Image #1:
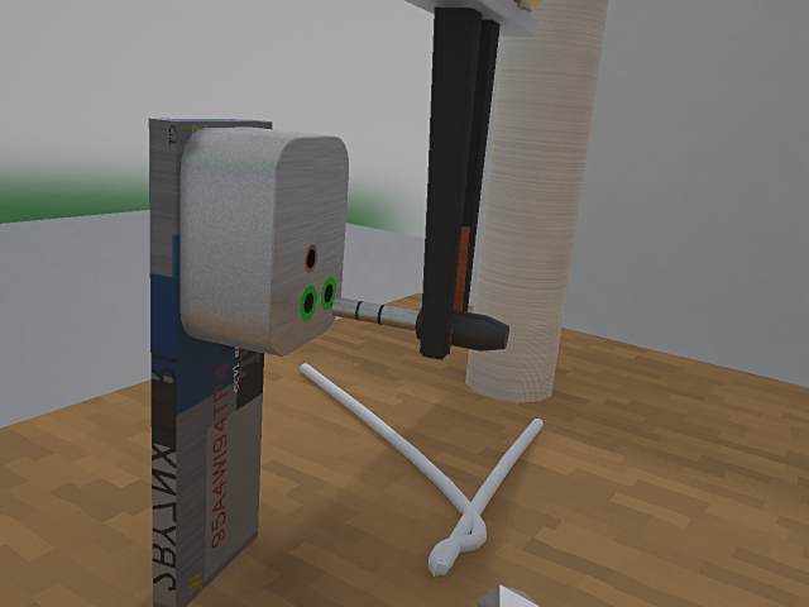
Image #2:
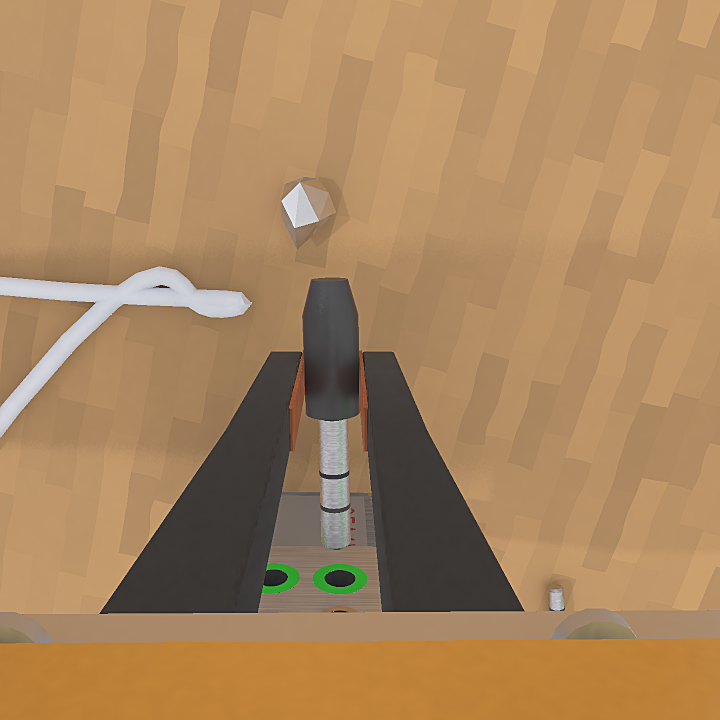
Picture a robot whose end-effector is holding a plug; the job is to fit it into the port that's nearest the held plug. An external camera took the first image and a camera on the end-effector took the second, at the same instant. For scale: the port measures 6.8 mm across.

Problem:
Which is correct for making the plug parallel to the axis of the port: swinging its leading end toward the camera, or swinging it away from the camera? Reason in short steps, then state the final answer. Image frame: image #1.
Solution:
Leading end at (332, 305)
50 mm back along its center line: (484, 333)
If it were straight, that would be at (482, 333)
The difference has a component of 1.3 px away from the camera
At about 0.66 px/mm, that's 1.3 / 0.66 = 2.0 mm
Its tail end leans asin(2.0 / 50) = 2° that way, so its leading end points toward the camera
Answer: Away

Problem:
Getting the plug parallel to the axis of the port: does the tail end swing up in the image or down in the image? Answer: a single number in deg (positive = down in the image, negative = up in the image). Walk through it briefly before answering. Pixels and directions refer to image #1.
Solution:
Leading end at (332, 305)
50 mm back along its center line: (484, 333)
If it were straight, that would be at (482, 333)
The difference has a component of 0.7 px up in the image
At about 3.29 px/mm, that's 0.7 / 3.29 = 0.2 mm
Its tail end leans asin(0.2 / 50) = 0° that way
Answer: 0

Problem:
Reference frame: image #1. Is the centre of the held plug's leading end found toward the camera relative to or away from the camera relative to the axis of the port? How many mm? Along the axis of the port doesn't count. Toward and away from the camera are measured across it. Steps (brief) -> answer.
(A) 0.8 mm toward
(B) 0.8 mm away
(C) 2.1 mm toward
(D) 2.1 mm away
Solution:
Image #1: leading end at (332, 305), port at (308, 303)
Image #2: leading end at (336, 545), port at (339, 578)
Let g be the gap along the axis, d the offset away from image #1's camera, and s the offset downward in image #1
s ≈ -0.5 mm
In image #1 it looks 7.8 mm out along the axis: 0.9 g + 0.43 d = 7.8
In image #2 it looks -0.9 mm across the axis (right is positive): -0.95 d + 0.3 s = -0.9
Solving: g = 8.3 mm, d = 0.8 mm
Answer: B

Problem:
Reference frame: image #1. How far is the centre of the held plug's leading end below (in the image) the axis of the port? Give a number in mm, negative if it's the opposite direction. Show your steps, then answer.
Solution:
Leading end at (332, 305), port at (308, 303)
Gap along the axis ≈ 8.2 mm
Pushed straight in, it lands at (310, 301)
Its miss has a component of 1.6 px up in the image
Scale that way ≈ 3.06 px/mm
Offset = 1.6 / 3.06 = 0.5 mm
Answer: -0.5
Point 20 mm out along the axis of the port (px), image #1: (365, 313)
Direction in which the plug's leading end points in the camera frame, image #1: [-0.95, -0.17, 0.27]
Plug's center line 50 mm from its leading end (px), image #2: (330, 315)
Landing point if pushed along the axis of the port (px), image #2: (335, 579)

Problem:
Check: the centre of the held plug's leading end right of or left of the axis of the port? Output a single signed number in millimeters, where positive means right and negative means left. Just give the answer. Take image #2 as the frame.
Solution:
-0.9

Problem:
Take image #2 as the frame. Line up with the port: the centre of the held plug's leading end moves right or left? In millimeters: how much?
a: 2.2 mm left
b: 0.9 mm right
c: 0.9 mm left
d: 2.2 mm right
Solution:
b
